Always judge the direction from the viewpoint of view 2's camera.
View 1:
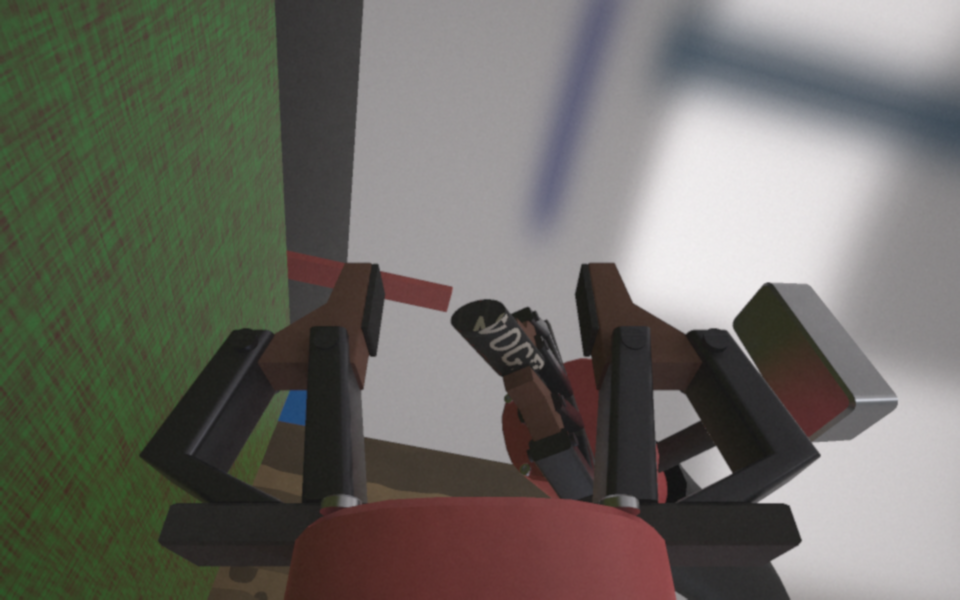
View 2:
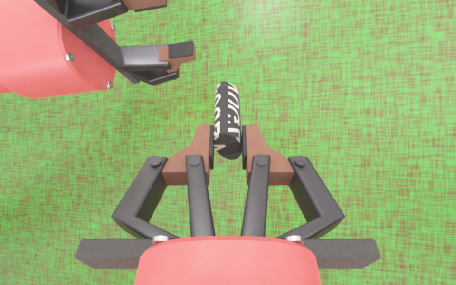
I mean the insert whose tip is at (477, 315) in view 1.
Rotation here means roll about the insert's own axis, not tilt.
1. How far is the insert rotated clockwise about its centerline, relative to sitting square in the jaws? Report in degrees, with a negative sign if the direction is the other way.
-18.2
